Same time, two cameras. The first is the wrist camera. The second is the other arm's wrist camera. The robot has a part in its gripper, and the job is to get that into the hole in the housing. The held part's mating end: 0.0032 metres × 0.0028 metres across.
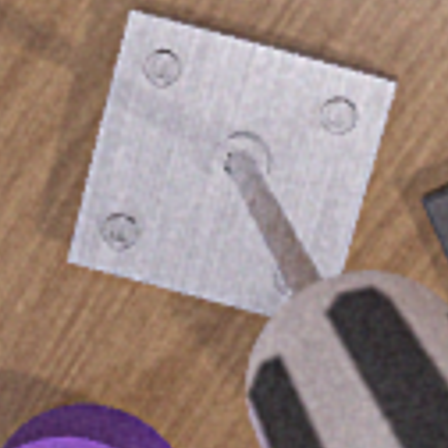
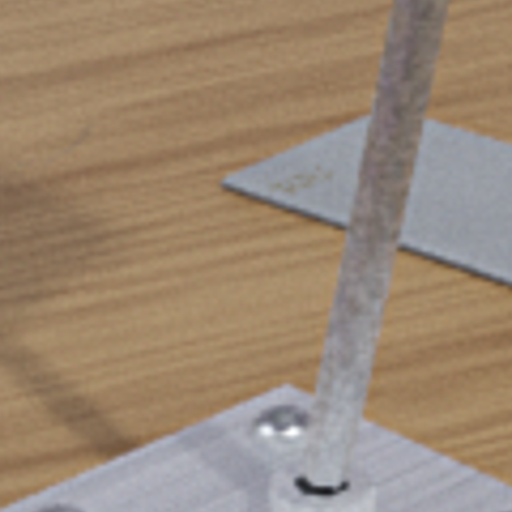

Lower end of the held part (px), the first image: (240,163)
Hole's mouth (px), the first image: (240,165)
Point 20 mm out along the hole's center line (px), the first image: (220,198)
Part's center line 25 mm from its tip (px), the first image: (270,219)
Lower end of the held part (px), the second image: (323,475)
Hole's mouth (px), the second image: (321,483)
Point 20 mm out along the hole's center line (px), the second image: (317,198)
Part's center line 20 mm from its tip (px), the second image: (376,220)
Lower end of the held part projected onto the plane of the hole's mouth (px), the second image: (323,481)
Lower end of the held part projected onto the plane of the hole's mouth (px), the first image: (240,163)
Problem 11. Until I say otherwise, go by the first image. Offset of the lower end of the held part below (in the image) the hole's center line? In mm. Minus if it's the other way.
-0.2
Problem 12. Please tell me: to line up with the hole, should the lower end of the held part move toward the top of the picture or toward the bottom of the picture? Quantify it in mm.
0.2 mm down
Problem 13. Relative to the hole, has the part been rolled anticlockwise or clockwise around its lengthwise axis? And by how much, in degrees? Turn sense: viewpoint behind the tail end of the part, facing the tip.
Can't tell exactly from this view: somewhere between 9.0 degrees anticlockwise and 40.0 degrees anticlockwise. A closer look or another angle would help.
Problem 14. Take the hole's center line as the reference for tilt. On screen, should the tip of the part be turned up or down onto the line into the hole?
down
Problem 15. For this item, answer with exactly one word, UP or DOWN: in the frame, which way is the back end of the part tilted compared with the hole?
DOWN
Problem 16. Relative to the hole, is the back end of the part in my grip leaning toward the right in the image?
Yes
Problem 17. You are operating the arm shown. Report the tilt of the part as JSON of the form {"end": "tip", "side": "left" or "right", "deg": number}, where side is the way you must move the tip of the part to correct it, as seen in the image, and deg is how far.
{"end": "tip", "side": "right", "deg": 13.2}
